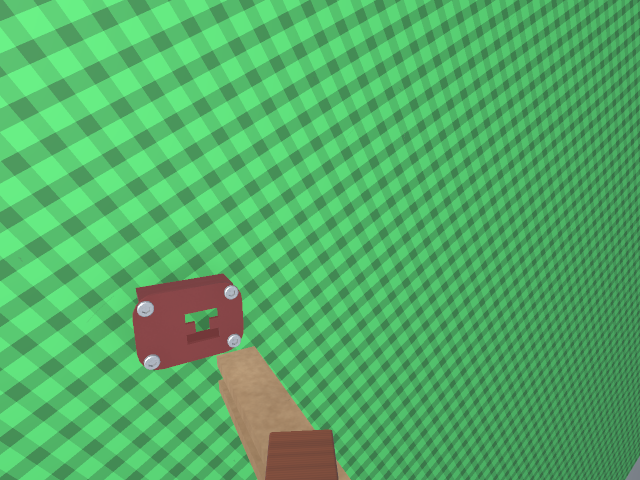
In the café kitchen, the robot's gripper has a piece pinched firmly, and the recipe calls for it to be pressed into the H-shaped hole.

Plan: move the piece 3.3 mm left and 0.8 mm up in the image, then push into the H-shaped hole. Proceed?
No. Swing the piece's back end 2° right, pivoting on its tip. Then make that move, and push it straight in.
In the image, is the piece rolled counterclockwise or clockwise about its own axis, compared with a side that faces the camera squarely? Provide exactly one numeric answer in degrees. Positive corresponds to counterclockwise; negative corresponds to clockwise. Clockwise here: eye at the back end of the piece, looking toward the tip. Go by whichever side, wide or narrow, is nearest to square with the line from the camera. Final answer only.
-21
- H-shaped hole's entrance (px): (202, 325)
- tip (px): (236, 367)
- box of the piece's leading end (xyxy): [216, 346, 255, 388]
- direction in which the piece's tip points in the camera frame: [-0.47, -0.19, 0.86]
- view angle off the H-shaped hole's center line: 27°
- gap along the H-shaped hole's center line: 41.3 mm
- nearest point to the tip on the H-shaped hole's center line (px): (228, 368)
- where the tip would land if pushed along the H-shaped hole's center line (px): (209, 326)
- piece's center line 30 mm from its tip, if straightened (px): (266, 413)
